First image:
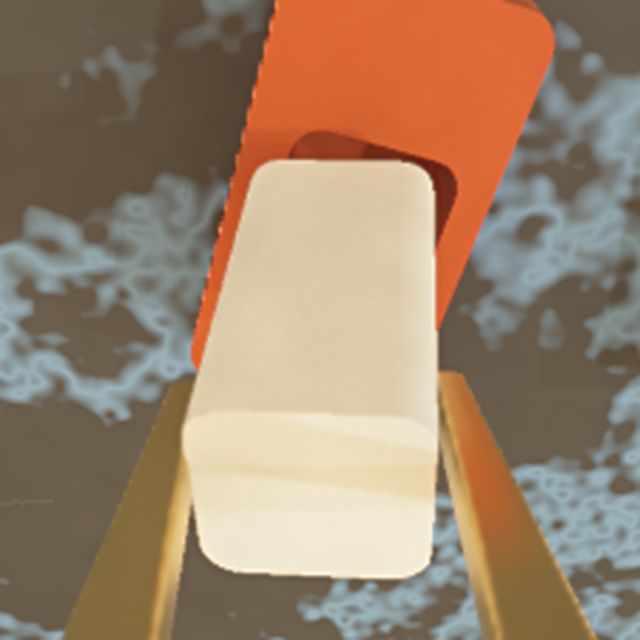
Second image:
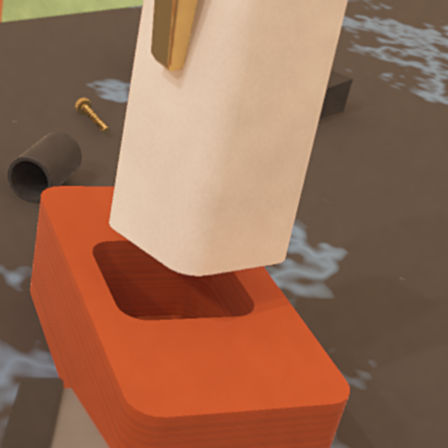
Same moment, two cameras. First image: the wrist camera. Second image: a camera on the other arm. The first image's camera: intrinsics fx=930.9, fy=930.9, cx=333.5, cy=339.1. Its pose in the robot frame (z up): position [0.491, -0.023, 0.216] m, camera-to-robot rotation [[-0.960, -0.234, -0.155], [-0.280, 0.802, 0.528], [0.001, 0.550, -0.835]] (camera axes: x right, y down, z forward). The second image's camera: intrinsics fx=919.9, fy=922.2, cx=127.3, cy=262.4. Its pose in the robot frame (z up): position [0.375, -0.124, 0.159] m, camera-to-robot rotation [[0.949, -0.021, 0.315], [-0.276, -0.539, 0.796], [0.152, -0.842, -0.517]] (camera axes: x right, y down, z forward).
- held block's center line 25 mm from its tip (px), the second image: (214, 146)
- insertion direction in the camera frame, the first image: [0.00, -0.55, 0.83]
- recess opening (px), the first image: (357, 223)
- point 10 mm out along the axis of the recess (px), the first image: (358, 245)
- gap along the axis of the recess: 11.9 mm
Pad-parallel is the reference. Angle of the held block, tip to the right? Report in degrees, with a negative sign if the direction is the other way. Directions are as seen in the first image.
+6.1
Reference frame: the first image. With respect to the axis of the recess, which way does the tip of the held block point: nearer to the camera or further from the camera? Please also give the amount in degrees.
6.3 degrees nearer
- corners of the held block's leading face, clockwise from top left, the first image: (248, 158), (434, 162), (426, 310), (261, 305)
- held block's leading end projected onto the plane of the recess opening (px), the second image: (187, 279)
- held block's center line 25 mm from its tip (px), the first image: (333, 314)
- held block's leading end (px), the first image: (342, 238)
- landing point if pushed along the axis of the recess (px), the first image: (341, 213)
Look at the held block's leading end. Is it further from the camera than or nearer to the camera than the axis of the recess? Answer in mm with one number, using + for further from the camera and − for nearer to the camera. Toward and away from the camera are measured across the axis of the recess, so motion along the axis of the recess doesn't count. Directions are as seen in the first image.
-2.7
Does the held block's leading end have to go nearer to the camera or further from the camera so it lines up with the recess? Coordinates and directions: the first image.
further
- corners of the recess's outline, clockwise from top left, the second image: (86, 241), (211, 239), (263, 315), (123, 321)
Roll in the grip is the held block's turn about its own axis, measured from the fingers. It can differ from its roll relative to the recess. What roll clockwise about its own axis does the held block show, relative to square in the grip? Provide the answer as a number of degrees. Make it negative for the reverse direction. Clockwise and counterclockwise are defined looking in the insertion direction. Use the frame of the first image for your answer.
-0.5
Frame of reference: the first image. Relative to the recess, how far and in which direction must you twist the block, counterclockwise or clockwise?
Twist it 17.3° clockwise.
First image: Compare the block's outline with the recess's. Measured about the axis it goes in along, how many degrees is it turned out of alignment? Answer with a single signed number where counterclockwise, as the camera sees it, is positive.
+17.3 degrees
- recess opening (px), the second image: (171, 276)
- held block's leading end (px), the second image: (196, 240)
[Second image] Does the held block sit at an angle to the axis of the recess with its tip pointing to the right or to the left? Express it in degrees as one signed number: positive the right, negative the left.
+1.2
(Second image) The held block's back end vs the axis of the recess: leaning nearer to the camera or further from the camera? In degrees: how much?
7.6 degrees further
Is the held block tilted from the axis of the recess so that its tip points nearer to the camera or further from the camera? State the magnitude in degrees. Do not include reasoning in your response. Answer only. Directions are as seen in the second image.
7.6 degrees nearer
